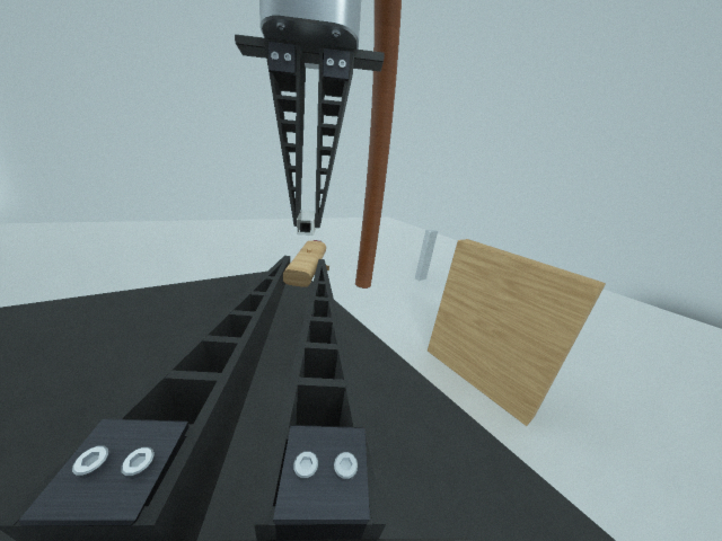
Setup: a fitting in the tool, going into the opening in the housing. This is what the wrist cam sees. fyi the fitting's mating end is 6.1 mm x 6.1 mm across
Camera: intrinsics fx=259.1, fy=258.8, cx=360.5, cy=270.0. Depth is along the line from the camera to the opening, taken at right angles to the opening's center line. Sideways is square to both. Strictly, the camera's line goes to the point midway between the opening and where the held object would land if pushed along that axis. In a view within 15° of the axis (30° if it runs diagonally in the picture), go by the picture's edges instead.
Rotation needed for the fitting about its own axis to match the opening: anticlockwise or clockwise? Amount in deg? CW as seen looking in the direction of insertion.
Can't tell exactly from this view: probably between 13° clockwise and 22° anticlockwise. A closer look or another angle would help.
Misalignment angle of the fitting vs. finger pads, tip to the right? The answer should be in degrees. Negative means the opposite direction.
+6
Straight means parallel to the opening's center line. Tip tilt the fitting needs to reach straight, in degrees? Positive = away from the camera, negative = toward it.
-2°
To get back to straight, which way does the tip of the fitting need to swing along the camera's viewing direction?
Toward the camera
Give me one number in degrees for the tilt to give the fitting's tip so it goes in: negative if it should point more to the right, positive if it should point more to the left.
+6°
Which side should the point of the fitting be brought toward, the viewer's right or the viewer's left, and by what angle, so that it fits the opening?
The viewer's left, 6°
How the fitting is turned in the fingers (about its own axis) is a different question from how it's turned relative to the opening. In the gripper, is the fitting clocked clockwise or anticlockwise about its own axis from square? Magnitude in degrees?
Unclear from this view: somewhere between 6° clockwise and 29° anticlockwise. I'd look again from closer, or from another side.
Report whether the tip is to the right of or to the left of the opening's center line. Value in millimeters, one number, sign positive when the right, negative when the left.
+12.1
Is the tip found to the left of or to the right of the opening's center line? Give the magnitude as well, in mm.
12.1 mm right
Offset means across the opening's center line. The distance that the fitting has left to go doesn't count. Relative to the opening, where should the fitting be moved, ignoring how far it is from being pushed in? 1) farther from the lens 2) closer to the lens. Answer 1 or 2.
2
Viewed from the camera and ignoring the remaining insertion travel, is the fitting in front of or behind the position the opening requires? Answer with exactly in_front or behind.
behind
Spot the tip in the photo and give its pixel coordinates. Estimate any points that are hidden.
(317, 244)
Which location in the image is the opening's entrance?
(305, 227)
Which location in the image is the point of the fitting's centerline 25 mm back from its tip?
(309, 257)
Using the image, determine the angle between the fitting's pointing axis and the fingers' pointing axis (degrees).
7
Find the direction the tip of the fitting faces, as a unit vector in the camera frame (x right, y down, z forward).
[0.04, -0.41, 0.91]
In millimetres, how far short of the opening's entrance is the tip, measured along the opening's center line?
16.1 mm
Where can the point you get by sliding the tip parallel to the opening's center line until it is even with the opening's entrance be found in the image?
(319, 236)
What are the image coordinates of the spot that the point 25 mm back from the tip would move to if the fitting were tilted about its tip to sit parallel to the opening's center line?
(313, 260)
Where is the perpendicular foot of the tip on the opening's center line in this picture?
(301, 235)
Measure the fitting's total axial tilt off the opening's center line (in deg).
7
